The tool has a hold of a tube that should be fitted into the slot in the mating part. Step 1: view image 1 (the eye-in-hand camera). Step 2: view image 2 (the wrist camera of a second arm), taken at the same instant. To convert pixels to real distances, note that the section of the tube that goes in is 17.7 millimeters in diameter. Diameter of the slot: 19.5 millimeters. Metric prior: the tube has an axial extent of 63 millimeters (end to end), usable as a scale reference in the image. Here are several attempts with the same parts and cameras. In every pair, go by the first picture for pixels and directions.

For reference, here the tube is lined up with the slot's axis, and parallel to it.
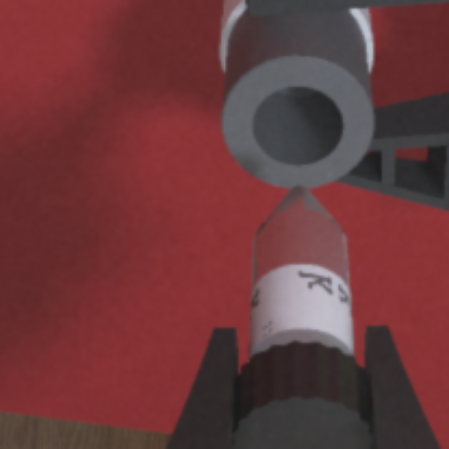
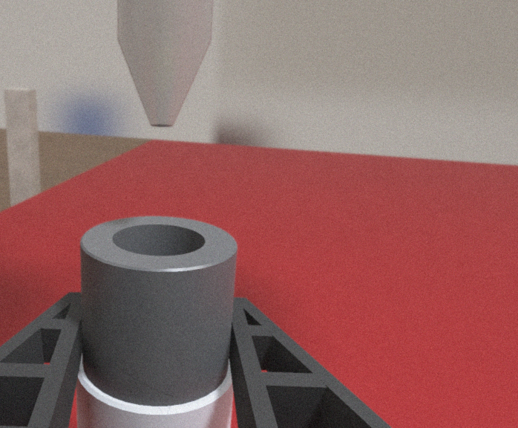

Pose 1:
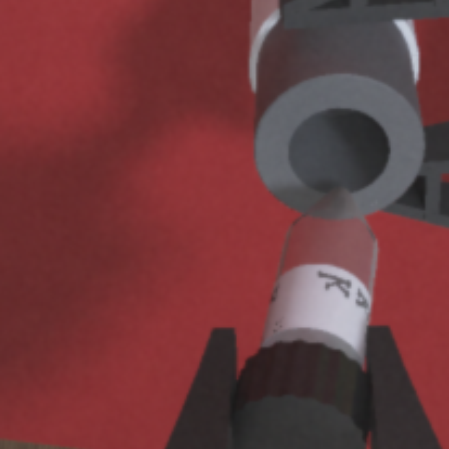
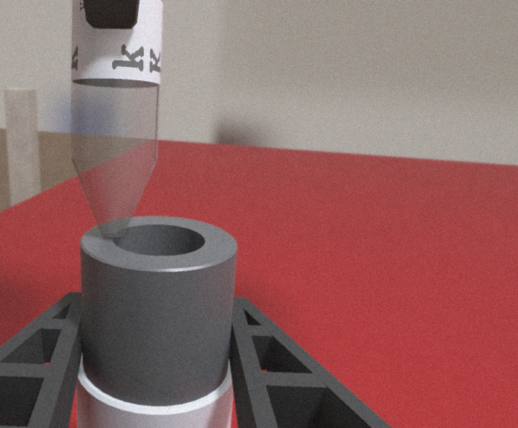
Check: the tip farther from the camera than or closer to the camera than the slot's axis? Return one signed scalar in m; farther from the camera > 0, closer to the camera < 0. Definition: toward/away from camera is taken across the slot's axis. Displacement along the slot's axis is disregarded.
0.010
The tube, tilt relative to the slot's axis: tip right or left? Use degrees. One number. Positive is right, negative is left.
8
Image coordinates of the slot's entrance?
(339, 152)
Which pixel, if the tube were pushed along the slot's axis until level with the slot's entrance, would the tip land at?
(340, 194)
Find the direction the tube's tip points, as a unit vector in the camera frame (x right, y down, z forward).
[0.12, -0.74, 0.66]

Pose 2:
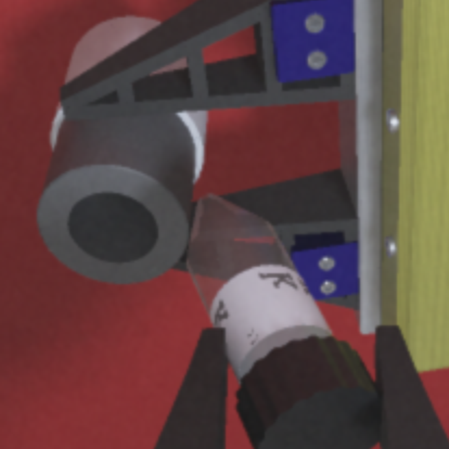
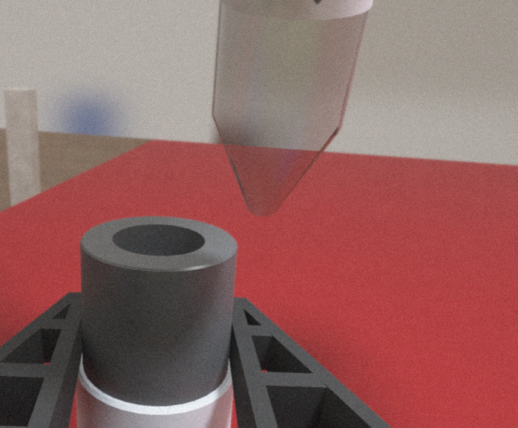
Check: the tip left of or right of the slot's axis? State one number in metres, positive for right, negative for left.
0.018
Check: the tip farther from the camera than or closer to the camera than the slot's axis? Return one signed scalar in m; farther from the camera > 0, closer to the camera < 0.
-0.022
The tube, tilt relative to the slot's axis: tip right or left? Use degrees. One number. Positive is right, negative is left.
-19
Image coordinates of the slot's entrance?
(113, 228)
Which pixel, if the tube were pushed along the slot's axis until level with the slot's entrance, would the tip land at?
(211, 161)
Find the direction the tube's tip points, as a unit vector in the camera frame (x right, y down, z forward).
[-0.36, -0.70, 0.62]

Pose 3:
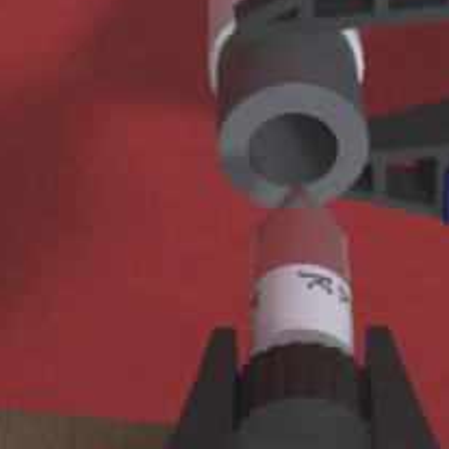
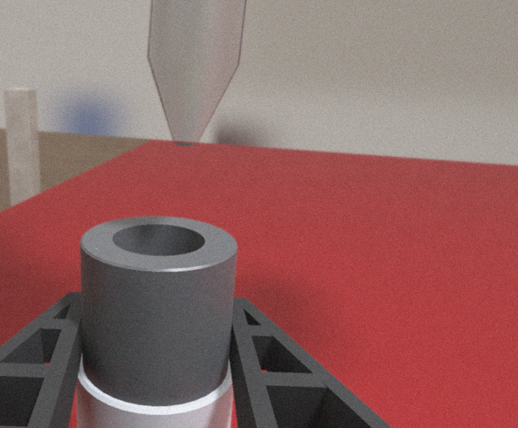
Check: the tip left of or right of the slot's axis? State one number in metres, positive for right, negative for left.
0.000
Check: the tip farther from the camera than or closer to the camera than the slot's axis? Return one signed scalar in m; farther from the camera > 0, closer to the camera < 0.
-0.005
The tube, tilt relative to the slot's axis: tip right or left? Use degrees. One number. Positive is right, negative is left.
2
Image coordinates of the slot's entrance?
(293, 151)
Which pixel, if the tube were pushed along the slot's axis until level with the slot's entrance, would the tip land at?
(293, 132)
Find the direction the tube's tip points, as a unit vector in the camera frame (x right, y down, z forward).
[-0.02, -0.75, 0.66]

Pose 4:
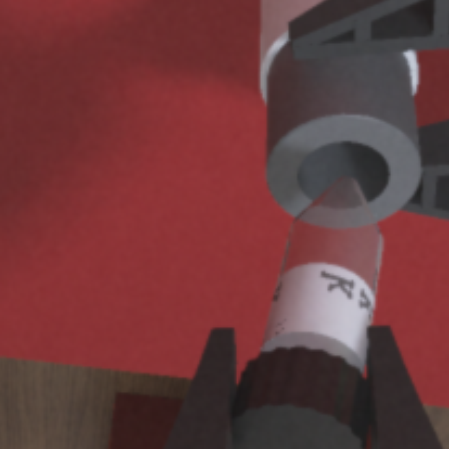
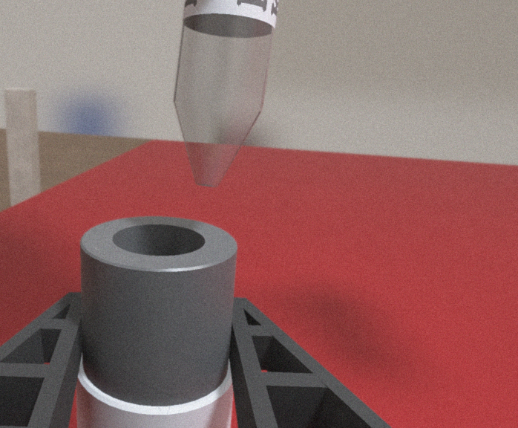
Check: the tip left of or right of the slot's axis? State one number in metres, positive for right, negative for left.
0.001
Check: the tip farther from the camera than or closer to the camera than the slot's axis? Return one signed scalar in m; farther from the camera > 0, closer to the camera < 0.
-0.009
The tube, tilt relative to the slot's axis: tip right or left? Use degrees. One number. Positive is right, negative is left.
9
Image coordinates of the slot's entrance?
(343, 176)
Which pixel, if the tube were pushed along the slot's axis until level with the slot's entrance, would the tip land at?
(344, 142)
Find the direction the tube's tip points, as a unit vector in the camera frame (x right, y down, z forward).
[0.15, -0.78, 0.60]

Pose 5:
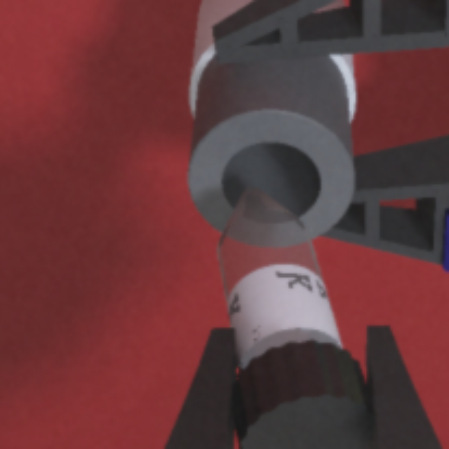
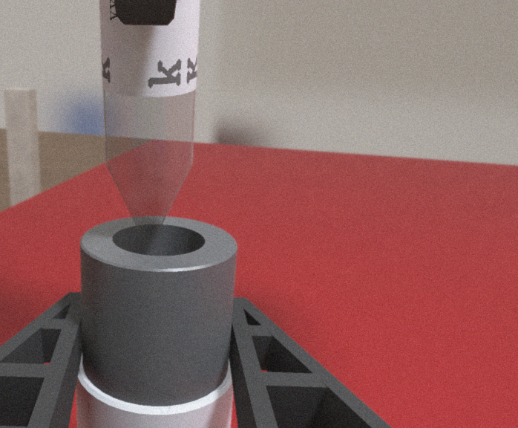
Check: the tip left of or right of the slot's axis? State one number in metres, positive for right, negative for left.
-0.004
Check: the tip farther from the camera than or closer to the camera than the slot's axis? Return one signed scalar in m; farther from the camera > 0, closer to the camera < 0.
0.003
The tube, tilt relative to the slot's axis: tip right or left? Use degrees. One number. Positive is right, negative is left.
-9
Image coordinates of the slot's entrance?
(271, 184)
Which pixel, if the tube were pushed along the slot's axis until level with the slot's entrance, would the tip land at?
(252, 194)
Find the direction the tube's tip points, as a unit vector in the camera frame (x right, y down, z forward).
[-0.19, -0.74, 0.64]
